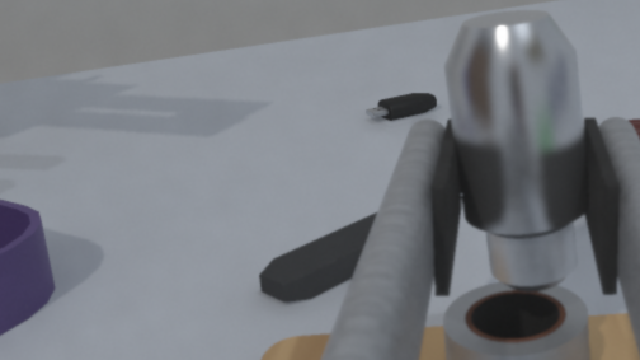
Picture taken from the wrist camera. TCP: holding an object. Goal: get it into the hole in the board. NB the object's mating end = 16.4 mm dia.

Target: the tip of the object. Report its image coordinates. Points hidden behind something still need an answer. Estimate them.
(535, 276)
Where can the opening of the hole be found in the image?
(515, 314)
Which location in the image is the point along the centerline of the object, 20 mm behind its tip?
(523, 176)
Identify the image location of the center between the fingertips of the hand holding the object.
(521, 163)
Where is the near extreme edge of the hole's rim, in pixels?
(516, 339)
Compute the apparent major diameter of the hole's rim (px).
89
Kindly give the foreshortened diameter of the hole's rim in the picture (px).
46
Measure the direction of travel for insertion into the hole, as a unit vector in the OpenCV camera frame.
[0.05, 0.97, 0.24]
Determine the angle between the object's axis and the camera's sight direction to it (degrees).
63
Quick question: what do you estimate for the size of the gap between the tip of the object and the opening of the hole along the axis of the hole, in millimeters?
7.6
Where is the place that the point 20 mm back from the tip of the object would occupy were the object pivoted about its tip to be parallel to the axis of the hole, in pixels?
(530, 175)
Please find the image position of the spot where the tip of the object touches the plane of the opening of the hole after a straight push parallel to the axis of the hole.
(537, 313)
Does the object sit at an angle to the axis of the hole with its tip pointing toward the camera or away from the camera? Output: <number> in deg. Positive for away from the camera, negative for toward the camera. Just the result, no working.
0
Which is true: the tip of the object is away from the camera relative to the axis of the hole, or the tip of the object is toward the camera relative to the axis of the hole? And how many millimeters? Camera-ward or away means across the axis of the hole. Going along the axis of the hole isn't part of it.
0.2 mm away
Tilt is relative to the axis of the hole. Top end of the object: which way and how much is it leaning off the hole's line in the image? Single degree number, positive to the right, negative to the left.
-3°
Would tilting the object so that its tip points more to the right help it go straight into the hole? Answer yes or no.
no
